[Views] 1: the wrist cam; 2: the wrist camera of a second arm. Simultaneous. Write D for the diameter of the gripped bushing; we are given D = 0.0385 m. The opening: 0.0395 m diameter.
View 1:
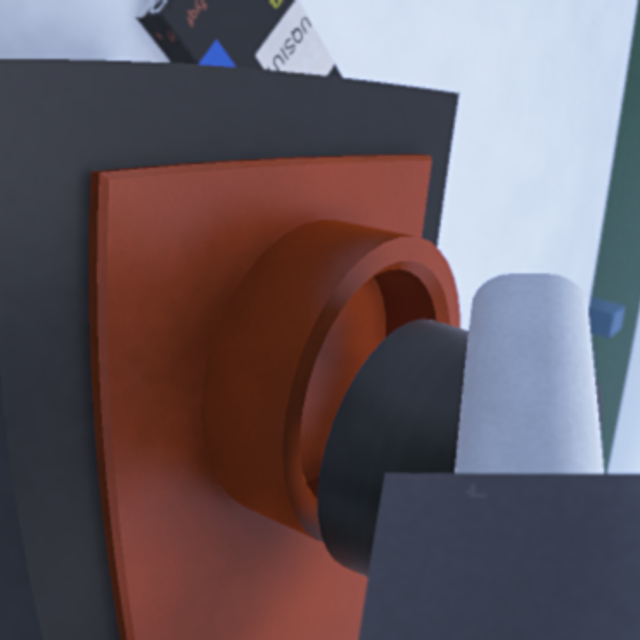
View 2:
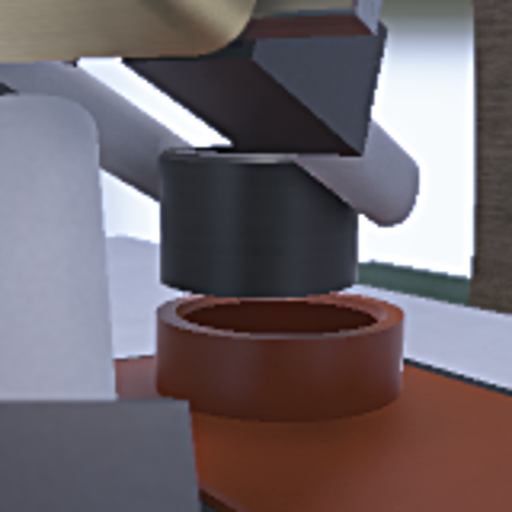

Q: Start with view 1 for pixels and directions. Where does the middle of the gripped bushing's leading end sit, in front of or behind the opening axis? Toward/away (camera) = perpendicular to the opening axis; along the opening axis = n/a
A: In front

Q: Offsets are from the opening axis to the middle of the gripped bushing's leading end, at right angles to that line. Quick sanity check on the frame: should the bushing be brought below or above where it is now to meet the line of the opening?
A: Above

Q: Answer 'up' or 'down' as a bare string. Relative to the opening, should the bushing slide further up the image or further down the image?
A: up
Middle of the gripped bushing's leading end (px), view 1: (397, 446)
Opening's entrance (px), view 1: (384, 394)
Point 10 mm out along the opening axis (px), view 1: (439, 412)
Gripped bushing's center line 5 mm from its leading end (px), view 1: (426, 457)
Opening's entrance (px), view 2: (280, 311)
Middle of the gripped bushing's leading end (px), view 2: (258, 279)
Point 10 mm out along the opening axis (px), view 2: (281, 262)
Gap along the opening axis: 8 mm
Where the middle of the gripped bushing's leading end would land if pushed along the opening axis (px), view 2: (257, 318)
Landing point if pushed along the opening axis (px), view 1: (353, 431)
